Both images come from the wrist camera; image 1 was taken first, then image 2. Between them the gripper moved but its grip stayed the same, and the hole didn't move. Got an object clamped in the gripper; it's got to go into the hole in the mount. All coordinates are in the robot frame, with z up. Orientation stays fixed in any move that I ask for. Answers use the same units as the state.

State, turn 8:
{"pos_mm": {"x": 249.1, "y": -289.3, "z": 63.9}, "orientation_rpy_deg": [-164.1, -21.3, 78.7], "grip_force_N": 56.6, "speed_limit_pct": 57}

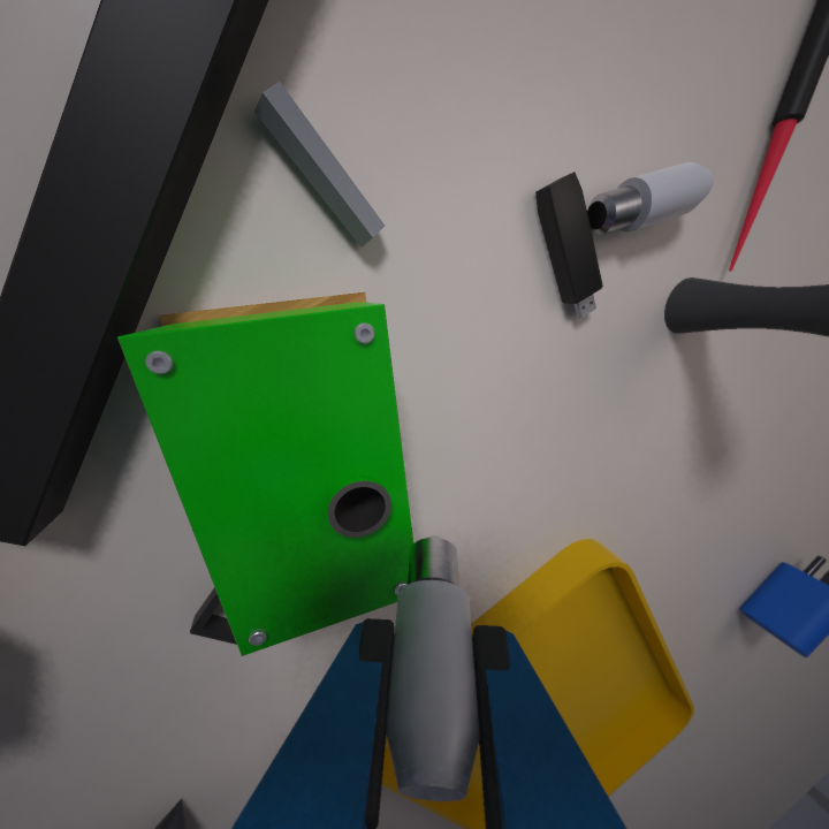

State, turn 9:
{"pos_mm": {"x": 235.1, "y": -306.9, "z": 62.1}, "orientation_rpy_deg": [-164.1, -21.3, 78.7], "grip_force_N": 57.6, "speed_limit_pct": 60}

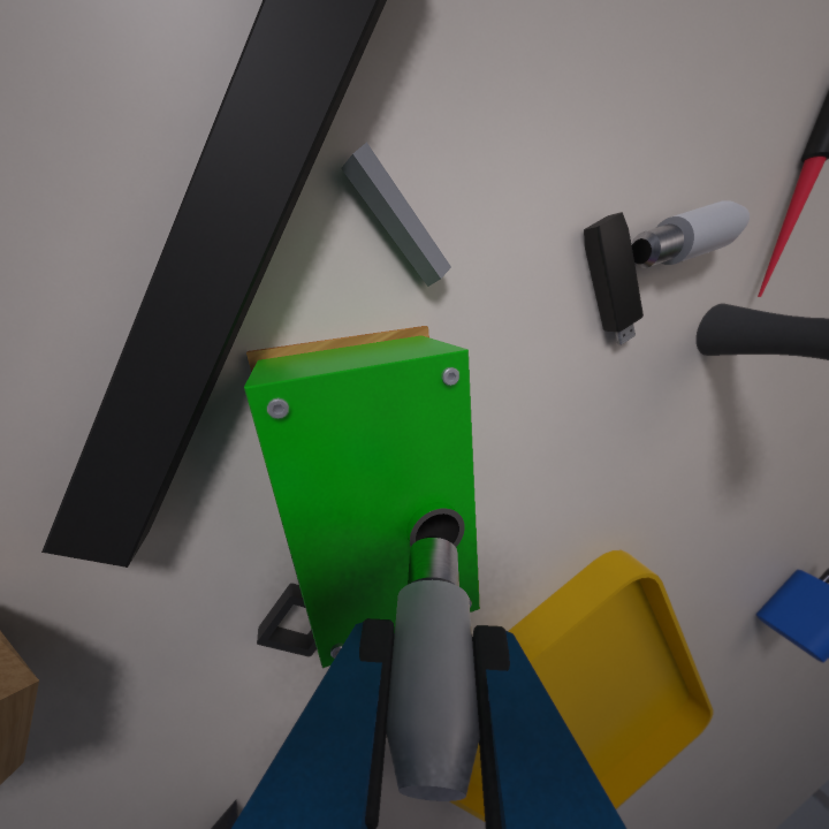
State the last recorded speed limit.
60%

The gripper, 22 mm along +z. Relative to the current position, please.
{"x": 0.0, "y": 0.0, "z": 22.0}

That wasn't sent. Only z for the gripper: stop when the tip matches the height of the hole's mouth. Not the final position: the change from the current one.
{"x": 0.0, "y": 0.0, "z": -2.0}
